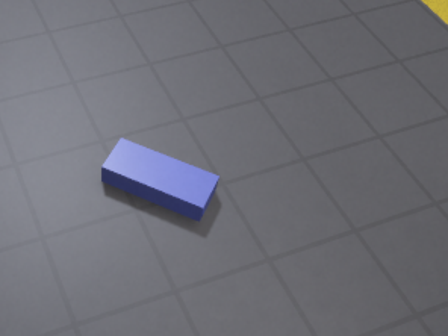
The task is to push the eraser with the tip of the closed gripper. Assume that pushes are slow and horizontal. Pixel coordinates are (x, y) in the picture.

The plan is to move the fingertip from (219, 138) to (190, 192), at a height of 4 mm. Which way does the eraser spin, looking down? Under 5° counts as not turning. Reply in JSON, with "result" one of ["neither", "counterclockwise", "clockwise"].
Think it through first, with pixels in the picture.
In the picture, it goes mostly down.
The center of mass is at (159, 178).
The push's line passes right of the center of mass.
Pushing down, right of the center of mass, turns it clockwise.
Answer: {"result": "clockwise"}
